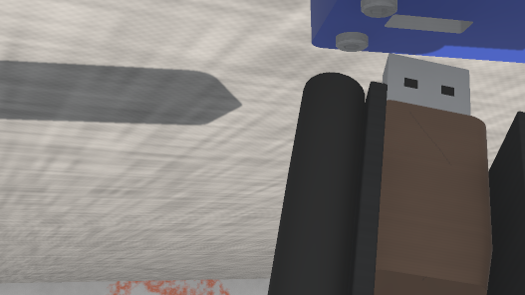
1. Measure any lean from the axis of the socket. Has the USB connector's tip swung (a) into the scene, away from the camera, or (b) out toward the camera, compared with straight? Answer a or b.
a
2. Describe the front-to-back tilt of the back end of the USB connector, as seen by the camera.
Leaning toward the camera
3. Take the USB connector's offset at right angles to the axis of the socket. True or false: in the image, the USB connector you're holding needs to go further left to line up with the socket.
False
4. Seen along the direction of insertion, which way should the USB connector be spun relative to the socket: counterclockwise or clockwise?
It should be spun clockwise.
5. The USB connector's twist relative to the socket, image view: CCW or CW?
CCW
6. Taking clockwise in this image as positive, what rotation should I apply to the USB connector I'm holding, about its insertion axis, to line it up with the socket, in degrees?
+5°
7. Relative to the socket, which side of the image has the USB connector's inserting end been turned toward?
Right
